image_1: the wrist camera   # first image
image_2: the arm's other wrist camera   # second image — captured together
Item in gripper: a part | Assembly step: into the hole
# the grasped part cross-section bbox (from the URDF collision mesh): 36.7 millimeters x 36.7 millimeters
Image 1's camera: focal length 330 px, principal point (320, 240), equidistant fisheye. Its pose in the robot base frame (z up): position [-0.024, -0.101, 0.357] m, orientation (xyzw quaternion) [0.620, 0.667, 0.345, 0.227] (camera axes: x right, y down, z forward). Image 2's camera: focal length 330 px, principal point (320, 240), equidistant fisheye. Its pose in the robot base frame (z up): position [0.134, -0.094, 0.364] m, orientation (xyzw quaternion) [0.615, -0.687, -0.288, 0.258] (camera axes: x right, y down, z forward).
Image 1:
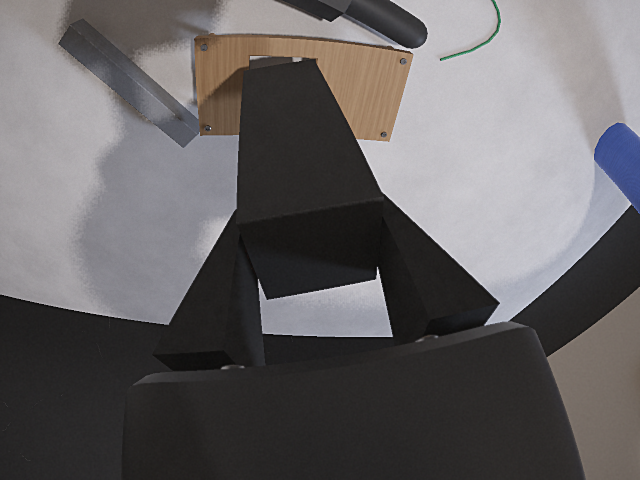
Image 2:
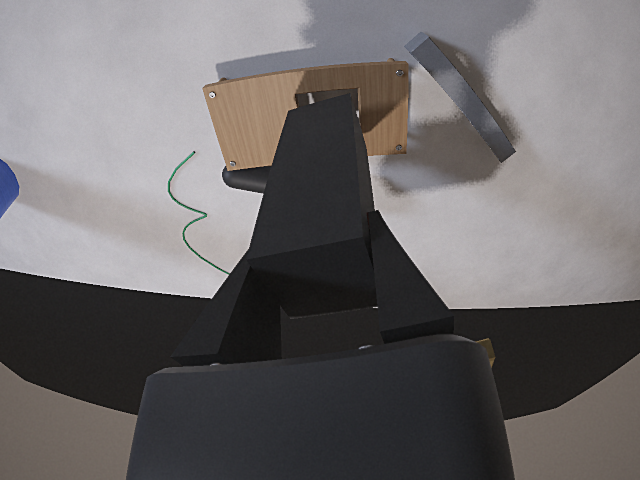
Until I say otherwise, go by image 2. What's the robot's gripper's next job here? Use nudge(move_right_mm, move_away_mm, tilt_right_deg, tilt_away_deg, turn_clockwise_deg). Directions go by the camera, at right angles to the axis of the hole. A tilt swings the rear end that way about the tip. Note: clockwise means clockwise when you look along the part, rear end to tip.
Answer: nudge(1.3, -0.4, 3, 0, 12)
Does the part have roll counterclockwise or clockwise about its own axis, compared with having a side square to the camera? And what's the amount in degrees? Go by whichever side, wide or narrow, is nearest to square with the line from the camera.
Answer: counterclockwise, 20°
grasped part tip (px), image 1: (283, 95)
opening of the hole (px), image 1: (280, 87)
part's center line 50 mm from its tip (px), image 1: (293, 141)
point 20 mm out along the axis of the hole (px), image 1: (281, 100)
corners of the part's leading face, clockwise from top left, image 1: (243, 70), (314, 59), (319, 118), (256, 129)
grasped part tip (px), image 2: (328, 128)
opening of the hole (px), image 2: (330, 118)
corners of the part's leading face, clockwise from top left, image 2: (288, 110), (350, 92), (366, 147), (309, 161)
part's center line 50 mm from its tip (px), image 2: (326, 176)
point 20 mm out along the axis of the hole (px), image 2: (331, 133)
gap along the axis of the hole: 13.2 mm
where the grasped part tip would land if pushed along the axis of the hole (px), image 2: (328, 119)
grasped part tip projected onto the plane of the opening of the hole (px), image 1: (282, 86)
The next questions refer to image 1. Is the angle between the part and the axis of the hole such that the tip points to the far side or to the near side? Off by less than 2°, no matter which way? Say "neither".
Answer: neither
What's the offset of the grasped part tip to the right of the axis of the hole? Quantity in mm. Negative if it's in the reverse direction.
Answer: 1.4
